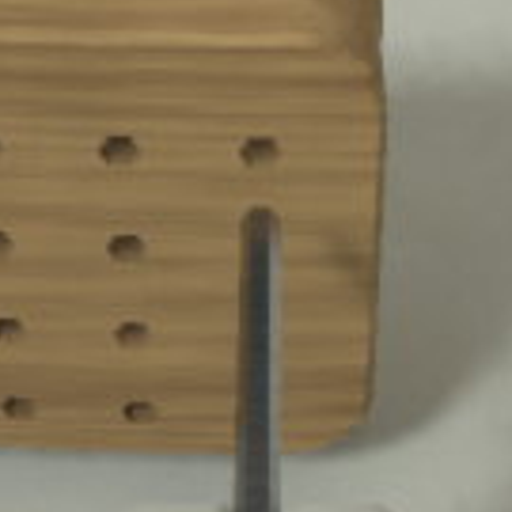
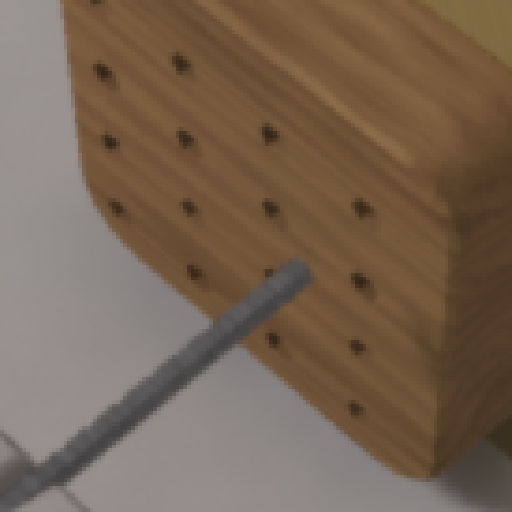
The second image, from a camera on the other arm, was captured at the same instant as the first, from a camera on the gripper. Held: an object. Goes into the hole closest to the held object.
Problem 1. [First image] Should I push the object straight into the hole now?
Yes. It's lined up and straight, so push it straight in.
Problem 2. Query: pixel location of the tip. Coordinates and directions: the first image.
x=260, y=217
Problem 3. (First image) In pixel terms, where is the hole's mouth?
x=260, y=153
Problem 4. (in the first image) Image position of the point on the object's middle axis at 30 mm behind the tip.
x=257, y=491
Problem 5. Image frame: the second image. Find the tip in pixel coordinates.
x=304, y=268
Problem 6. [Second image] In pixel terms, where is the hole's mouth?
x=366, y=215
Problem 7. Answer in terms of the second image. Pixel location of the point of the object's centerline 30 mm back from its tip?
x=66, y=463
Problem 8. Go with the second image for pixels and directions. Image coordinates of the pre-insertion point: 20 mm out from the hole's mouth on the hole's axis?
x=215, y=339
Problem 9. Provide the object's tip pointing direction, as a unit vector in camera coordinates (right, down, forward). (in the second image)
[0.70, -0.59, 0.41]
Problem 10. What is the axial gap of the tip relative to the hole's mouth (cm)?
0.9 cm
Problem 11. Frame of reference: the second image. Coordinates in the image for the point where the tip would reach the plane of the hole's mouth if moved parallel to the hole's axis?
x=367, y=217
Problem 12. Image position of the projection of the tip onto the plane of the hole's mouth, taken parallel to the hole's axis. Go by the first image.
x=261, y=154
